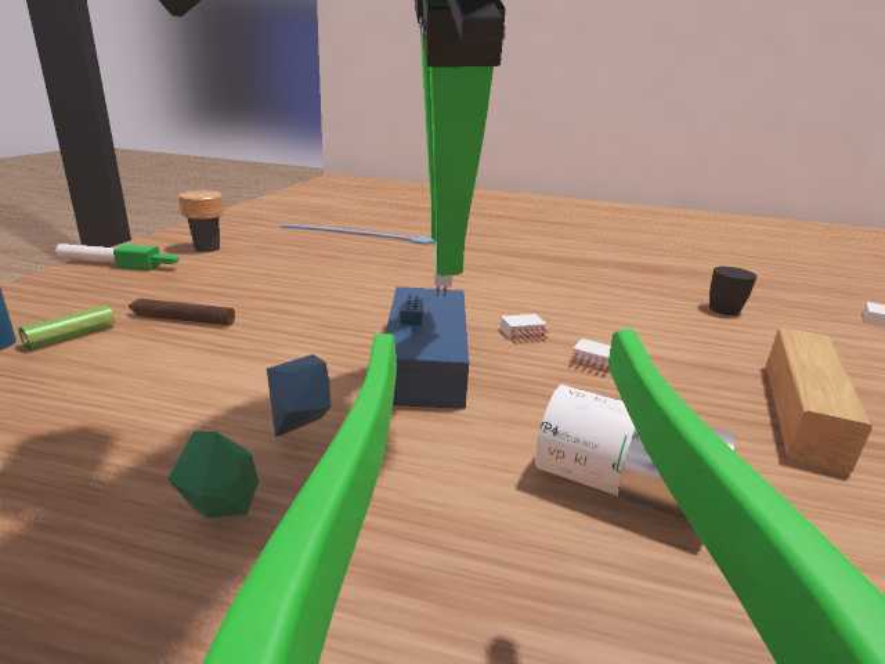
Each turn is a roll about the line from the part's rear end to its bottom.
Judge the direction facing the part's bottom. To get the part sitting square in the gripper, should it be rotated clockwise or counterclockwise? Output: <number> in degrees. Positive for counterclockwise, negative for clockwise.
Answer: -4.5
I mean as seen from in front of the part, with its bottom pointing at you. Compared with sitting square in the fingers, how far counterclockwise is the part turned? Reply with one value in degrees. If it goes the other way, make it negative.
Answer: 4.5
